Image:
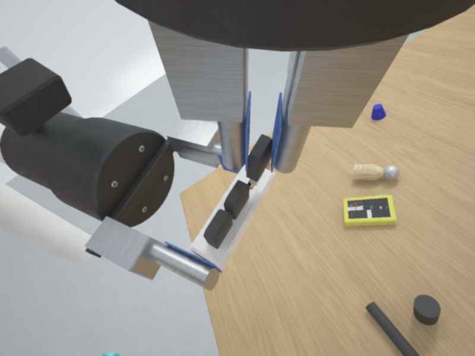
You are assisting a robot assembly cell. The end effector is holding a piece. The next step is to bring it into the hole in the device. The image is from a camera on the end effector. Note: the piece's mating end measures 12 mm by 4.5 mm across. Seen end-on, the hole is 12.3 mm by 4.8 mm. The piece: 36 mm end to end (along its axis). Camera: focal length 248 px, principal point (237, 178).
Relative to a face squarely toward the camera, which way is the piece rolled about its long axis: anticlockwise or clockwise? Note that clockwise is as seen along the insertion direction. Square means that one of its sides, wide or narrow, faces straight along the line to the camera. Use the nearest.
Clockwise
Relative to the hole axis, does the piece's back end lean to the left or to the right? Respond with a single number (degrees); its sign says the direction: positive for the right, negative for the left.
0.0
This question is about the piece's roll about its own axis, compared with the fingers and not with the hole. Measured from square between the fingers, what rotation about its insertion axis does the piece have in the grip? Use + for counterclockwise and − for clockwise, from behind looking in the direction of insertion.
-24.3°
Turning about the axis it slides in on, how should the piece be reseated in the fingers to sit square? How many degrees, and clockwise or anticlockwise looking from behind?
24.3 degrees anticlockwise
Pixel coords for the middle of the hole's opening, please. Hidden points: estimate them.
(253, 181)
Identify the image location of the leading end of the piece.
(257, 177)
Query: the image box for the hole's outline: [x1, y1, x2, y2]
[245, 172, 260, 189]
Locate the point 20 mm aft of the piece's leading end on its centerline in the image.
(259, 161)
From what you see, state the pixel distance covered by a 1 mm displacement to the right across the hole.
1.5
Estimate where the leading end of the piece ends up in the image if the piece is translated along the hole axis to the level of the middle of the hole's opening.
(256, 183)
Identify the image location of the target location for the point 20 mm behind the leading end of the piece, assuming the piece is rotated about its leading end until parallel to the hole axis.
(259, 161)
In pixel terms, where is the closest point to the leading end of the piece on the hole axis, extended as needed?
(253, 174)
